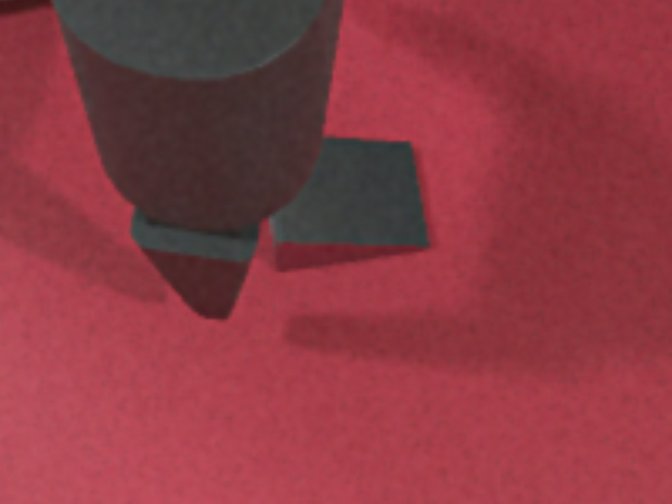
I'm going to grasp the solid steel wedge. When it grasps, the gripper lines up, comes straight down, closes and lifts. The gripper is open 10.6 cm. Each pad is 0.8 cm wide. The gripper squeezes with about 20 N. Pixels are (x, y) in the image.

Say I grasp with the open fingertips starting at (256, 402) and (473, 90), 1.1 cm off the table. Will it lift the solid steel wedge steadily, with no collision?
No.
